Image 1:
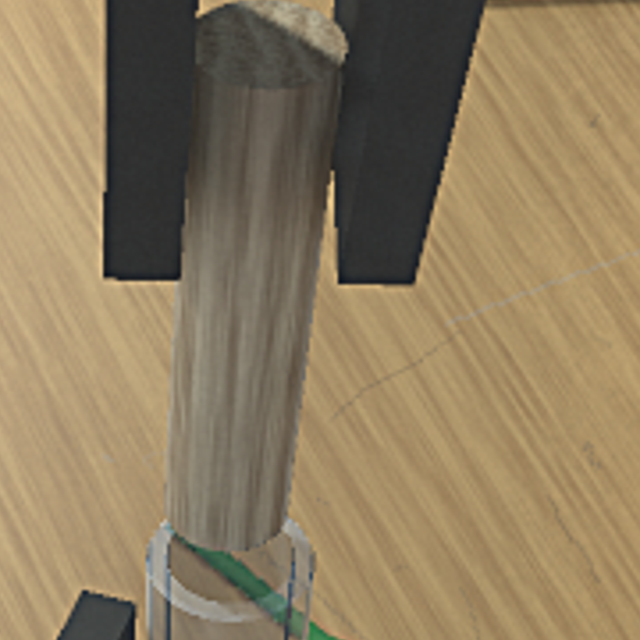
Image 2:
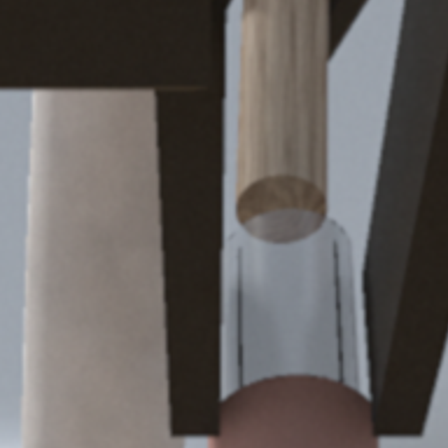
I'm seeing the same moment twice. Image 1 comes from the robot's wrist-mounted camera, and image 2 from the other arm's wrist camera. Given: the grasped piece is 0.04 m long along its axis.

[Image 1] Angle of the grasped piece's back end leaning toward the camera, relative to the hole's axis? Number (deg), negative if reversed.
1

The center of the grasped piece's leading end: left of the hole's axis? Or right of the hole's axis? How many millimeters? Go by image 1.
left, 0.6 mm

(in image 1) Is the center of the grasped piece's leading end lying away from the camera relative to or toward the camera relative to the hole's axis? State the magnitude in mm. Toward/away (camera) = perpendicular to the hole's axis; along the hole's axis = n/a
toward, 0.1 mm

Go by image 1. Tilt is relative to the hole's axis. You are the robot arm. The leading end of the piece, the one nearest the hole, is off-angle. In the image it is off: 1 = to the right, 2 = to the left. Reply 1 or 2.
2

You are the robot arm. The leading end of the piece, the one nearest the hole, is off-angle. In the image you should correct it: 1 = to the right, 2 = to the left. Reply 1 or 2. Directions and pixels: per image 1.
1
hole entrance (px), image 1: x=230, y=555
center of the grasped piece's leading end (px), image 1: x=225, y=506
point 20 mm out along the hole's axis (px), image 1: x=240, y=360
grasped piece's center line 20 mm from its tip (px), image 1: x=243, y=302
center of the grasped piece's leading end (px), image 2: x=281, y=210
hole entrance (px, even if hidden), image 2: x=287, y=255
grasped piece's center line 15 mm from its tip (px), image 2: x=283, y=100
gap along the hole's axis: 5.6 mm
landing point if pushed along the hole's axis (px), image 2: x=282, y=253
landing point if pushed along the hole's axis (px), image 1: x=223, y=556

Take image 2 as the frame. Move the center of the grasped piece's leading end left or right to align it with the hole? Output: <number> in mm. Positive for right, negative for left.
0.5
